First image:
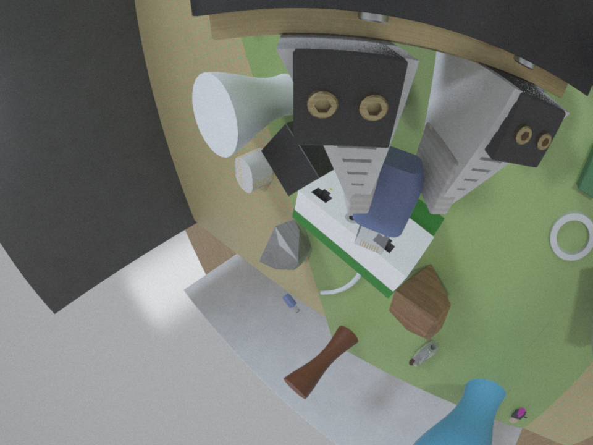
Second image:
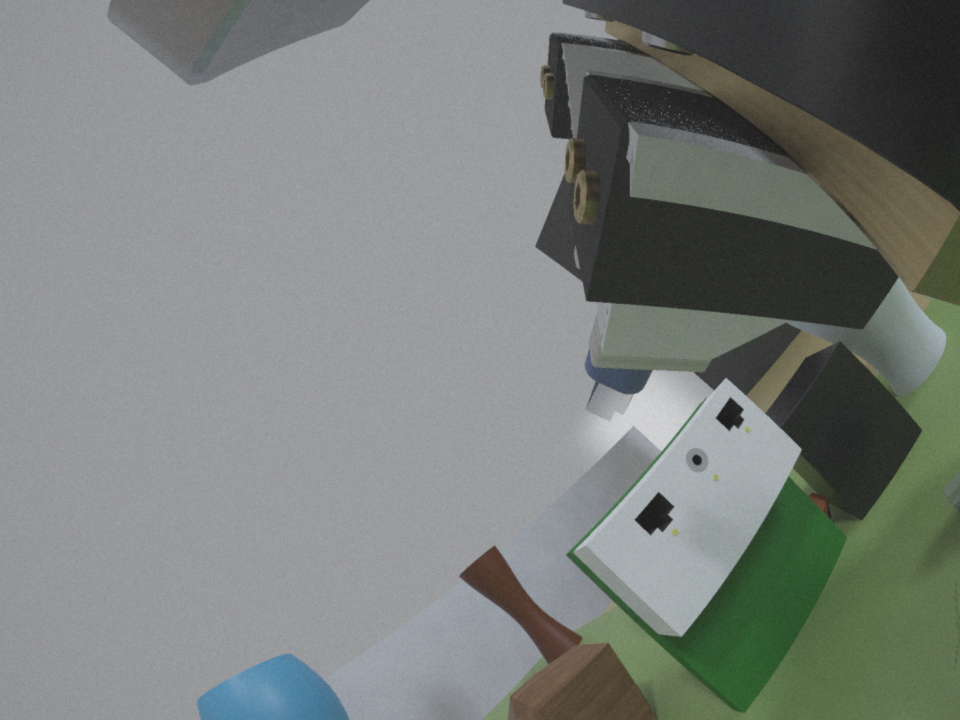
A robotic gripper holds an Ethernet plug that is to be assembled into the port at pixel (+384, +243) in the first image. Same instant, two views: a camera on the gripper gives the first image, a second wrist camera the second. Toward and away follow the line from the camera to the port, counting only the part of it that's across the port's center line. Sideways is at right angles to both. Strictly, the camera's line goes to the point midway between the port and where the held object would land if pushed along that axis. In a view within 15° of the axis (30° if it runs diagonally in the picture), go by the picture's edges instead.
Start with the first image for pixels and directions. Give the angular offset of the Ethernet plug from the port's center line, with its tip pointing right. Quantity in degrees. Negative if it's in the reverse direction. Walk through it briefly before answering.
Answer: Tip at (370, 243)
30 mm back along its center line: (390, 187)
If it were straight, that would be at (401, 187)
The difference has a component of 9.1 px left
At about 3.16 px/mm, that's 9.1 / 3.16 = 2.9 mm
Its tail end leans asin(2.9 / 30) = 6° that way, so its tip points right
Answer: 6
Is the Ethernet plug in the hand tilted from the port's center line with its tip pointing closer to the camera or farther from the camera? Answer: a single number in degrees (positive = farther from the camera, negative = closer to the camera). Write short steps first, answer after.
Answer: If it were straight, the Ethernet plug would be seen about 43° from end-on
It's seen about 38° from end-on
Its tail end leans 43 - 38 = 5° closer to the camera, so its tip points farther from the camera
Answer: 5
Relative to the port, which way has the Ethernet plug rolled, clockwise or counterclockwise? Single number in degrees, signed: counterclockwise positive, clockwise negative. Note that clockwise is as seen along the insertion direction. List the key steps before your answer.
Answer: Across its tip, its midline runs from (356, 237) to (383, 248)
Matched to the port, that would run from (358, 235) to (381, 251)
So it's rolled about 17° counterclockwise
Answer: 17
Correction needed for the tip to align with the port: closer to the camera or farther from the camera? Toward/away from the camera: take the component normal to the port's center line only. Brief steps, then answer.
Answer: The first image: tip at (370, 243), port at (384, 243)
The second image: tip at (606, 398), port at (654, 513)
Let g be the gap along the axis, d the offset away from the first image's camera, and s the offset to the right in the first image
s ≈ -5.5 mm
In the first image it looks -3.0 mm out along the axis: 0.7 g + 0.72 d + 0.02 s = -3.0
In the second image it looks -29.8 mm across the axis (down is positive): 0.88 d + 0.47 s = -29.8
Solving: g = 27.7 mm, d = -30.9 mm
Answer: farther
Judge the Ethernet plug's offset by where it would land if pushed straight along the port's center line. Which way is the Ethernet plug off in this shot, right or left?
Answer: It's off to the left.
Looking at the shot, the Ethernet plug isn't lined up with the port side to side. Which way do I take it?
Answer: Right
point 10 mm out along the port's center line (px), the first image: (391, 232)
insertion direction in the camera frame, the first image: [-0.13, 0.64, 0.75]
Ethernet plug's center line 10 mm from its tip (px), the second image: (616, 373)
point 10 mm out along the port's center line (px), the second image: (668, 505)
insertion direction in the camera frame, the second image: [-0.01, 0.53, 0.85]
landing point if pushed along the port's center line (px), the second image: (581, 440)
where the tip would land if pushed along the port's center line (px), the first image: (350, 277)
